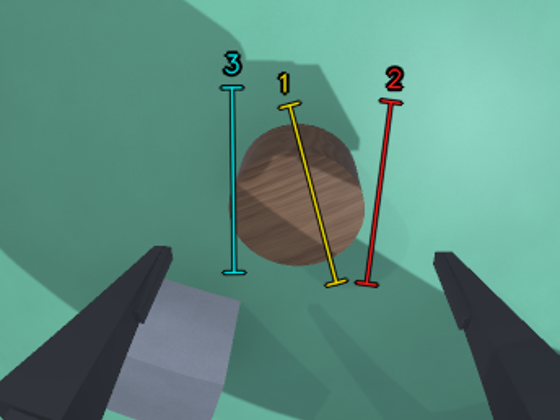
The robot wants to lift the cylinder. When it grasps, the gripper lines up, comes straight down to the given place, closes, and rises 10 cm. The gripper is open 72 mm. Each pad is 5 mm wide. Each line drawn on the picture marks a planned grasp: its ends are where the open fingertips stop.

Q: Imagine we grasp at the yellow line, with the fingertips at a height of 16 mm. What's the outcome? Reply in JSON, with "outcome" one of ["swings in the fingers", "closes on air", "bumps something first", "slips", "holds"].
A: {"outcome": "holds"}
